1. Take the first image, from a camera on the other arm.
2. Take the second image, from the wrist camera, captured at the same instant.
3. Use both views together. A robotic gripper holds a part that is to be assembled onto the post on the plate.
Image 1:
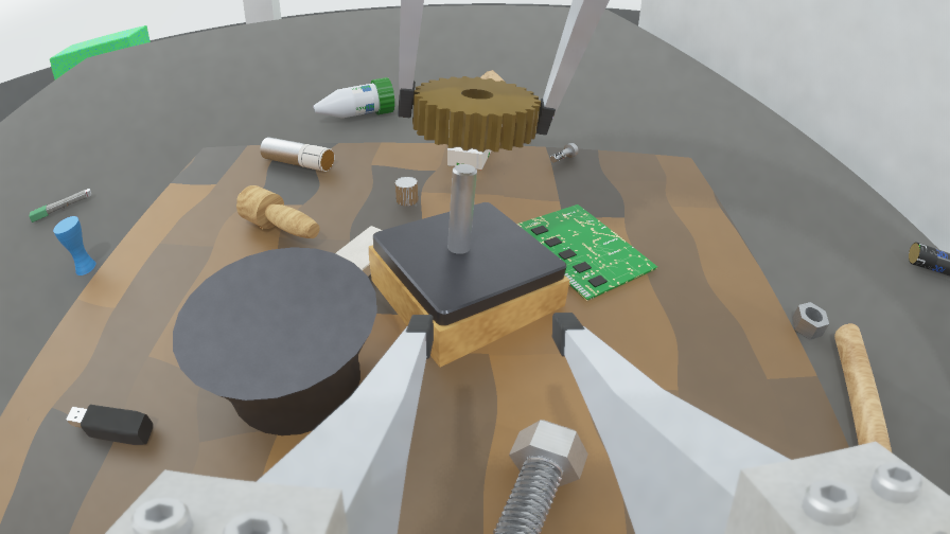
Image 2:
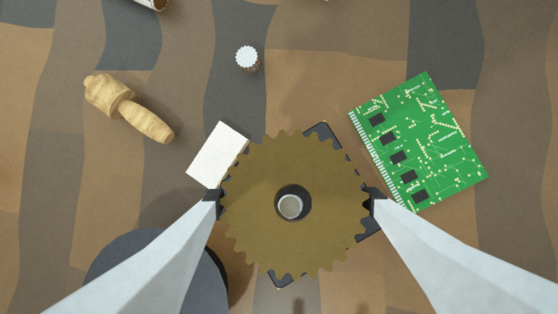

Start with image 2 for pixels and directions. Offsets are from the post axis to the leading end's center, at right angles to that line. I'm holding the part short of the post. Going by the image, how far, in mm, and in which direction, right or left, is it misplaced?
3 mm, right
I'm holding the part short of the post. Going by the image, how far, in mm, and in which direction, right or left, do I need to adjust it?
3 mm, left
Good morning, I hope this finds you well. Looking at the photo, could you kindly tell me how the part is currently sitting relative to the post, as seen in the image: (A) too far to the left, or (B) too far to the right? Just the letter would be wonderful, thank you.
B
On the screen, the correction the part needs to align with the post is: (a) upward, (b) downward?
(b) downward
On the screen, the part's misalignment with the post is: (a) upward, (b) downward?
(a) upward
